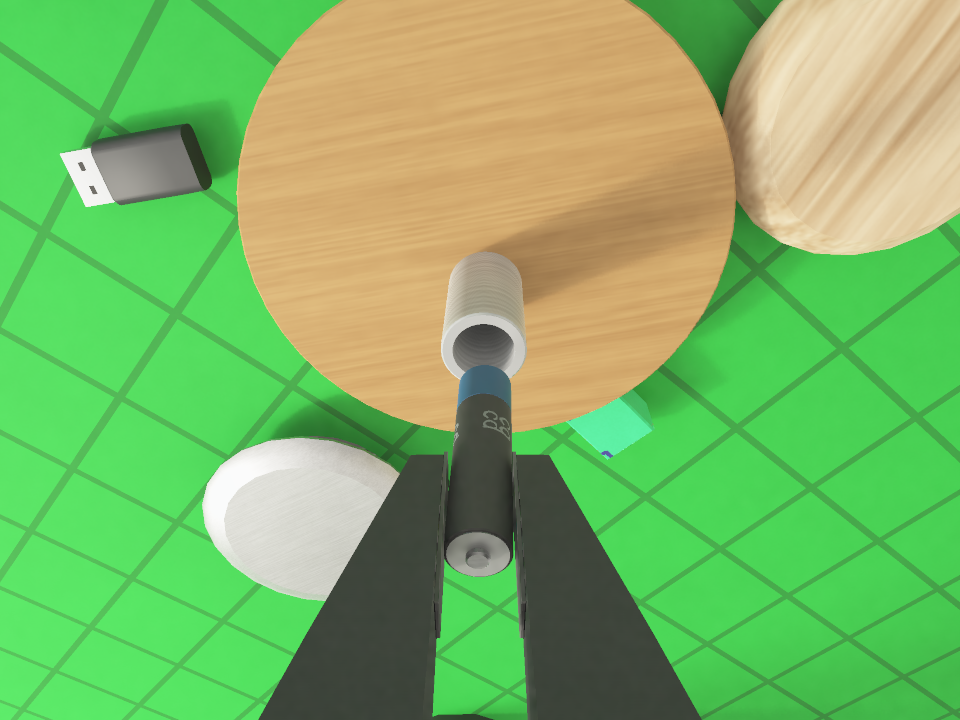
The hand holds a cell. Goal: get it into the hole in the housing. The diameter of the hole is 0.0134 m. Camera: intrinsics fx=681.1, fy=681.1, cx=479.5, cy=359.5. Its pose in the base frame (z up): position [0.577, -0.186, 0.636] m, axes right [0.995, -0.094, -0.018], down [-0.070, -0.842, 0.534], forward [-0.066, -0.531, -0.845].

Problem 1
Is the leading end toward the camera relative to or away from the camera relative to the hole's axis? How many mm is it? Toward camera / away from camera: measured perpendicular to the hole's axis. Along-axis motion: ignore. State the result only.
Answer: away, 2.1 mm

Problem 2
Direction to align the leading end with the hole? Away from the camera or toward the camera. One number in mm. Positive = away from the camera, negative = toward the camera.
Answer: -2.1

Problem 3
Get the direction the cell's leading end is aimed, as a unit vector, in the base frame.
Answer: [0.01, 0.00, -1.00]

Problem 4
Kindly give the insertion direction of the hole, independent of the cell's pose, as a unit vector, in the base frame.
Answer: [0.00, 0.00, -1.00]

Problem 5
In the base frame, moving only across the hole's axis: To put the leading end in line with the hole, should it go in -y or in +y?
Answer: +y

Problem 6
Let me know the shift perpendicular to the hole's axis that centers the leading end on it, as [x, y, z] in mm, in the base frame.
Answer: [-0.2, 2.1, 0.0]

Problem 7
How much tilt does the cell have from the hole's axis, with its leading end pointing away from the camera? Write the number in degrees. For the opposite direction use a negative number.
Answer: -0.1

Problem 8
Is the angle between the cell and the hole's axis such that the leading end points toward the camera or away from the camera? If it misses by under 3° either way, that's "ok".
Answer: ok

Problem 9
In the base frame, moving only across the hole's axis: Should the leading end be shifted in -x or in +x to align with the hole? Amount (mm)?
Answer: -x, 0.2 mm

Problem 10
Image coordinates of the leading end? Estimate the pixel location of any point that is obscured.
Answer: (485, 385)

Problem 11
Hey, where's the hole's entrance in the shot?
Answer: (483, 351)

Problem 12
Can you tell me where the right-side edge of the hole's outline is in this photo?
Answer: (515, 352)

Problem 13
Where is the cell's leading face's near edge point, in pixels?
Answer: (485, 364)

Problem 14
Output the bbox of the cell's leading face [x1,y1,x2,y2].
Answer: [460, 364, 510, 405]

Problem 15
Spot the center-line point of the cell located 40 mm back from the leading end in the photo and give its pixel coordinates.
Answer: (478, 534)

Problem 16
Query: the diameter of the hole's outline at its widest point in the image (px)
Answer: 63 px

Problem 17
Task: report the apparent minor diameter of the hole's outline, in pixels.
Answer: 53 px

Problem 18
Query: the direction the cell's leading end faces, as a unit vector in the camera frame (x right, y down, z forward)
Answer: [0.03, -0.54, 0.84]

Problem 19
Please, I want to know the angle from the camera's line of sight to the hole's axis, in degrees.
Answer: 31.6°

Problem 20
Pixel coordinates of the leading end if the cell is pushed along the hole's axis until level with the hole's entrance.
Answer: (485, 359)
